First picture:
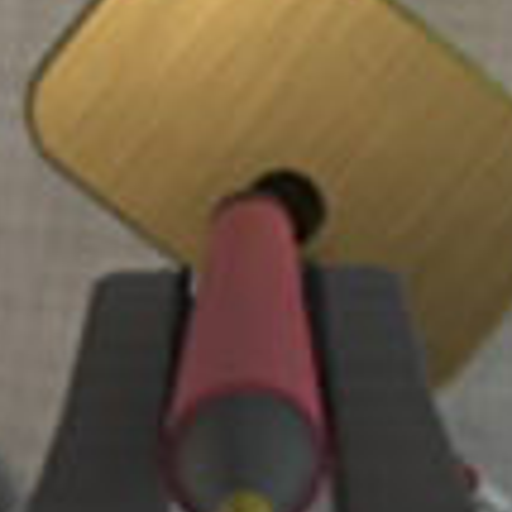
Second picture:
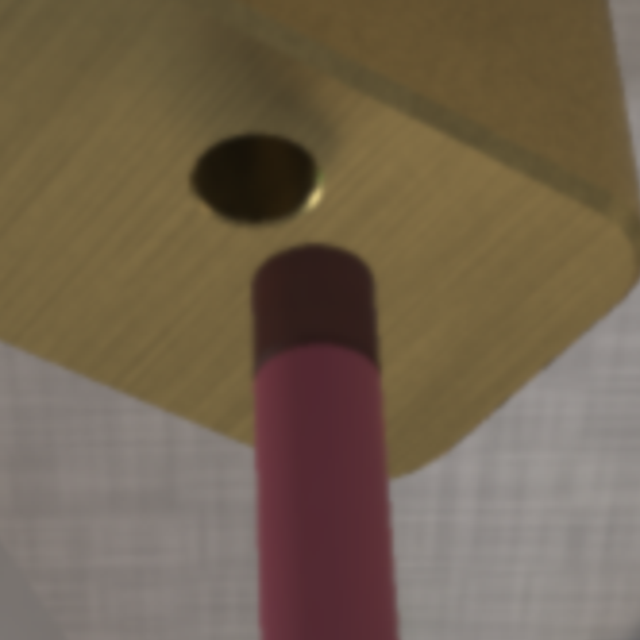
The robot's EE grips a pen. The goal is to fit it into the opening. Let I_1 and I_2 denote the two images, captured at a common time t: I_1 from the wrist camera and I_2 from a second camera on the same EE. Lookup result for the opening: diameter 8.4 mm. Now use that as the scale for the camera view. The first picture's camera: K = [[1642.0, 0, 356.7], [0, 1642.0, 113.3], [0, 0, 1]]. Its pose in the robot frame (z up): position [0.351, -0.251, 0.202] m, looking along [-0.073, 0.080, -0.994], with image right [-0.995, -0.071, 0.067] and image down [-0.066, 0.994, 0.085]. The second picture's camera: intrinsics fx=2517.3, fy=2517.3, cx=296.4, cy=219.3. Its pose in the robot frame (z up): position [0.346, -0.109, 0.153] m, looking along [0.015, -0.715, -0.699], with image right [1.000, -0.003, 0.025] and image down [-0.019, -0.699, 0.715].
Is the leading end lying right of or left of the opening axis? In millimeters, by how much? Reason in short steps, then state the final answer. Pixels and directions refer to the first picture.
Leading end at (250, 228), opening at (284, 211)
Gap along the axis ≈ 9.0 mm
Pushed straight in, it lands at (249, 214)
Its miss has a component of 34.1 px left
Scale that way ≈ 9.74 px/mm
Offset = 34.1 / 9.74 = 3.5 mm
=> left, 3.5 mm

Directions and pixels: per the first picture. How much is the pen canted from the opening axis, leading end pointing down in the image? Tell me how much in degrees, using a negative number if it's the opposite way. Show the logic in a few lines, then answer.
Leading end at (250, 228)
50 mm back along its center line: (247, 331)
If it were straight, that would be at (251, 343)
The difference has a component of 12.1 px up in the image
At about 14.69 px/mm, that's 12.1 / 14.69 = 0.8 mm
Its tail end leans asin(0.8 / 50) = 1° that way, so its leading end points down in the image
=> 1

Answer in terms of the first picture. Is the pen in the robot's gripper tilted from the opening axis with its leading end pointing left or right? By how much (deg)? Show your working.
Leading end at (250, 228)
50 mm back along its center line: (247, 331)
If it were straight, that would be at (251, 343)
The difference has a component of 3.7 px left
At about 14.95 px/mm, that's 3.7 / 14.95 = 0.2 mm
Its tail end leans asin(0.2 / 50) = 0° that way
=> 0°

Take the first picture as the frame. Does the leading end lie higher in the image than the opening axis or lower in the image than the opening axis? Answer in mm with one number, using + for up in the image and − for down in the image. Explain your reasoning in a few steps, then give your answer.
Leading end at (250, 228), opening at (284, 211)
Gap along the axis ≈ 9.0 mm
Pushed straight in, it lands at (249, 214)
Its miss has a component of 3.3 px down in the image
Scale that way ≈ 9.64 px/mm
Offset = 3.3 / 9.64 = 0.3 mm
=> -0.3

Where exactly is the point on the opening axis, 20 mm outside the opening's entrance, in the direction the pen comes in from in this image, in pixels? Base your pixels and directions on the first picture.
(289, 242)

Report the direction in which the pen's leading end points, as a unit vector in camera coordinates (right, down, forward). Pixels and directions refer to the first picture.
[-0.06, -0.07, 1.00]

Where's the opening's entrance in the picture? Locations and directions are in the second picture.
(256, 181)

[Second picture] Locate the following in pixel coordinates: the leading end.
(312, 274)

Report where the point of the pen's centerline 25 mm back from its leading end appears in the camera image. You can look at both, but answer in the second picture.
(327, 600)

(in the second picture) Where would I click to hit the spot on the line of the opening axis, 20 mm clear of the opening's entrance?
(260, 413)

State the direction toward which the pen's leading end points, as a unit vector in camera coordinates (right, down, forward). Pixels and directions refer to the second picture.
[-0.03, -0.73, 0.69]

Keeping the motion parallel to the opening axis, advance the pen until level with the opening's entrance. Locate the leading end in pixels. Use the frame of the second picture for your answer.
(308, 174)
